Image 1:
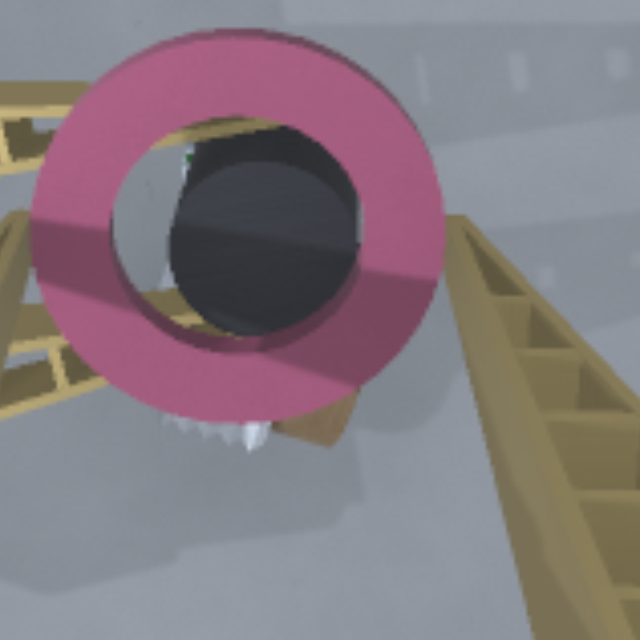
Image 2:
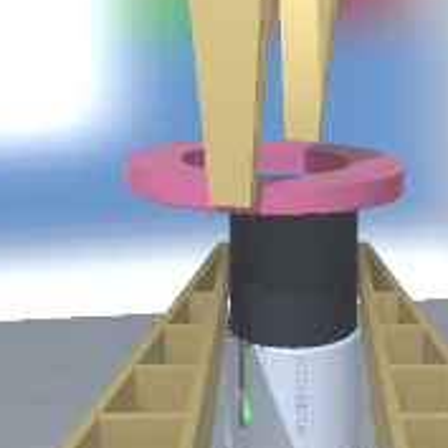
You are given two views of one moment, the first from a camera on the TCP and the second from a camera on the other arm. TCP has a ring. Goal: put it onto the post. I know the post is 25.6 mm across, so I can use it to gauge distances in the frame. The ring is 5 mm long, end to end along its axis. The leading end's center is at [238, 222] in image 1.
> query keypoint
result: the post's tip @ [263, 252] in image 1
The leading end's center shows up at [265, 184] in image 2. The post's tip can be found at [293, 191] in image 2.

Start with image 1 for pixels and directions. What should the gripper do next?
Tilt the ring's rear end 4 degrees left, pivoting on its leading end. Move the ring 3.9 mm right and 4.3 mm farther from the camera. Then slide it straight on.
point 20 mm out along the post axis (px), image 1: [255, 315]
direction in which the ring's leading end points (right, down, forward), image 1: [-0.01, -0.27, 0.96]
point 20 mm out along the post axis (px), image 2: [293, 90]
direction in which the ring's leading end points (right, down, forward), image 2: [-0.03, 0.99, 0.15]
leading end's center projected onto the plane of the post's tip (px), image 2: [265, 193]
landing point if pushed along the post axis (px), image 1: [239, 217]
